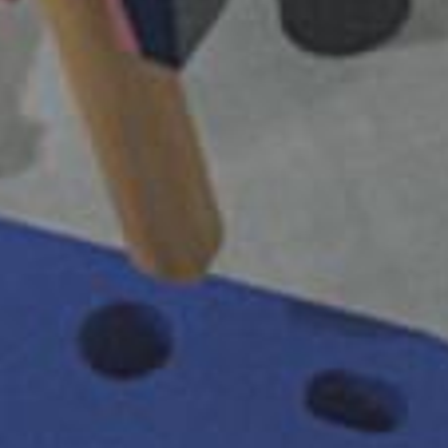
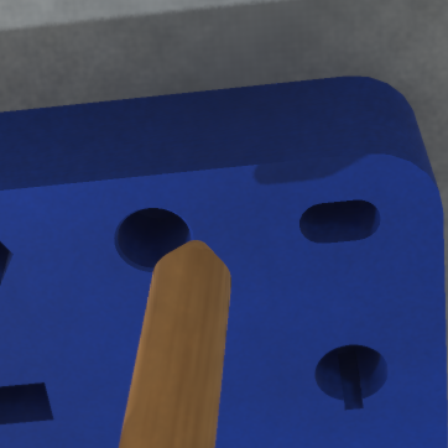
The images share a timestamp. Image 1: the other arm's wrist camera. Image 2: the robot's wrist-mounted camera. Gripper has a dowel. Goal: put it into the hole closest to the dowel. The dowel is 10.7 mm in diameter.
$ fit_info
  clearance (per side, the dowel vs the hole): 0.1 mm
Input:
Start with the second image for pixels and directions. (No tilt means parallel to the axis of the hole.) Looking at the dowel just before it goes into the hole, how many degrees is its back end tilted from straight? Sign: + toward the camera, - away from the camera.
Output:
-2°
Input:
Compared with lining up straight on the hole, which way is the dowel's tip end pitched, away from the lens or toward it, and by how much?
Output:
Toward the lens, 2°
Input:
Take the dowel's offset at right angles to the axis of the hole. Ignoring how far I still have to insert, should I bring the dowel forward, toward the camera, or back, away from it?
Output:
I should bring it back.
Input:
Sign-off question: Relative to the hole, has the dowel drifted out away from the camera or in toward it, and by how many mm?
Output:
In toward the camera, 5.3 mm
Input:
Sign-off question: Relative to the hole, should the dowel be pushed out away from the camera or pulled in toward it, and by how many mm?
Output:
Out away from the camera, 5.3 mm
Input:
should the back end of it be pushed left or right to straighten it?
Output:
right
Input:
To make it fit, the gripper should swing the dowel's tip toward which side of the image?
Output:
Left
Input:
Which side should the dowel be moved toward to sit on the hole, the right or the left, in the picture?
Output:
left
